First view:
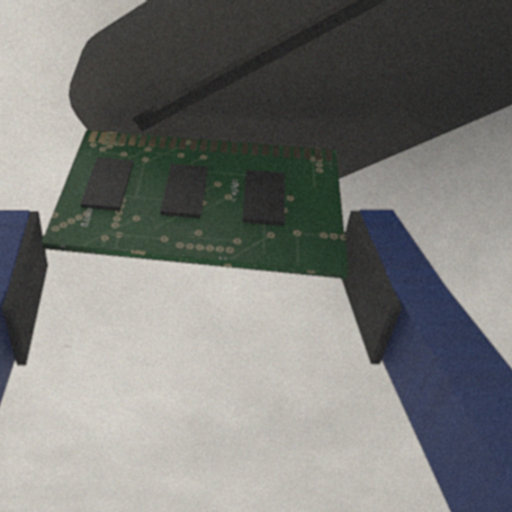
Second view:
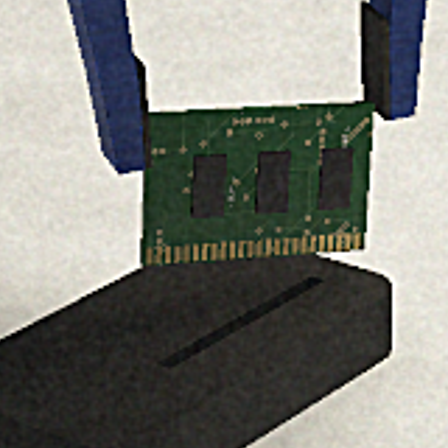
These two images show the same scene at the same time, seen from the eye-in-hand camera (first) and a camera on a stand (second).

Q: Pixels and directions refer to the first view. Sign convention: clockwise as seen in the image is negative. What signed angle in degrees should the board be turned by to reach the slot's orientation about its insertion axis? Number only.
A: 32
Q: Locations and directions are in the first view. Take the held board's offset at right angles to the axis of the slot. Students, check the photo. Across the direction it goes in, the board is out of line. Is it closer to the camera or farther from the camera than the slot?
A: Farther
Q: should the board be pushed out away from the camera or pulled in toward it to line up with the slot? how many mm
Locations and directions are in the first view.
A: pulled in toward the camera, 11.6 mm
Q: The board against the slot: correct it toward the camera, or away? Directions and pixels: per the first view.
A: toward the camera
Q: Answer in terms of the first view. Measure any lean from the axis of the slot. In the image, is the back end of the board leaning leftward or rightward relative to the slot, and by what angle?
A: Leftward, 5°
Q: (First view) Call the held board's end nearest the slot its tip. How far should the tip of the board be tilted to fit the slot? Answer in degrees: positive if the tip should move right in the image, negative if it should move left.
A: -5°
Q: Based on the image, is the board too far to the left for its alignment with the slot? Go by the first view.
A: Yes
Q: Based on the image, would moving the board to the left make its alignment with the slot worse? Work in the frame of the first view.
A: Yes
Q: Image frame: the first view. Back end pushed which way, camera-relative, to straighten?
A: Toward the camera.
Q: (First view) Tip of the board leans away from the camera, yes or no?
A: No
